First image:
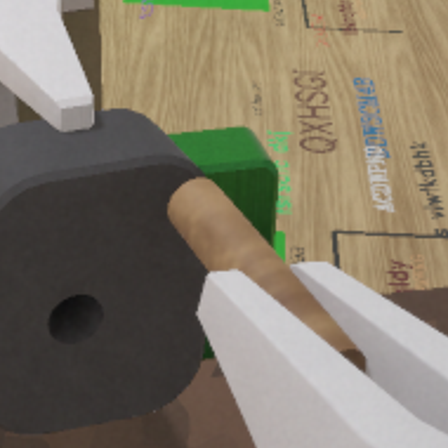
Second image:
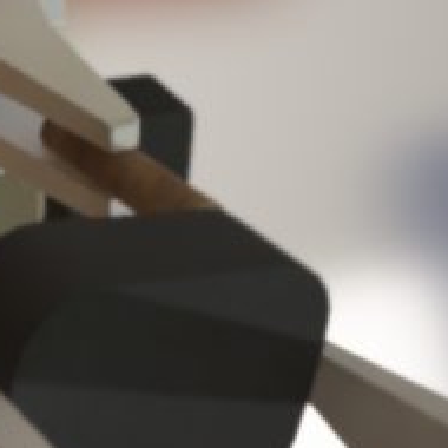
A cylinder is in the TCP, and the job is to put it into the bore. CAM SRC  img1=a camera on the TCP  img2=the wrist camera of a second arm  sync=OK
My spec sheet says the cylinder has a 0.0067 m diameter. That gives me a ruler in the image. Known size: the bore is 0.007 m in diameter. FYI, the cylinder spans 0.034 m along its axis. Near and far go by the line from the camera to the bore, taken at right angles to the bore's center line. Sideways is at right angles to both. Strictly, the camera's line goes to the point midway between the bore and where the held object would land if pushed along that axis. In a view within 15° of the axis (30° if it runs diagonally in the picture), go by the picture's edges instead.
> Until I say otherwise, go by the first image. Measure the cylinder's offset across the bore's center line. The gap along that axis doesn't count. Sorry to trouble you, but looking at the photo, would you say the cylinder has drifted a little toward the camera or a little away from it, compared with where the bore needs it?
toward

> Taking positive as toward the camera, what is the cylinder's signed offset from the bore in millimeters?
+5.2 mm

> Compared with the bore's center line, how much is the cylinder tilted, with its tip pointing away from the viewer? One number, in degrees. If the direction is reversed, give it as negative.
-6

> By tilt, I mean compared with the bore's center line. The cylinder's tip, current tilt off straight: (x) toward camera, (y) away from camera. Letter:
x

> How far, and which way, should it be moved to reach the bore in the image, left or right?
19.0 mm left
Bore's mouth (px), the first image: (75, 319)
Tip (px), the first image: (193, 203)
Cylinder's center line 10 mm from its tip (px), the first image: (229, 247)
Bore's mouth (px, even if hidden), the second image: (87, 357)
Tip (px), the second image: (203, 228)
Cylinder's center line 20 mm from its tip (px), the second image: (114, 166)
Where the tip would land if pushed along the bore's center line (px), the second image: (213, 236)
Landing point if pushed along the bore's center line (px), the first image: (186, 195)

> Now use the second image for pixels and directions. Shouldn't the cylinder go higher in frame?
No
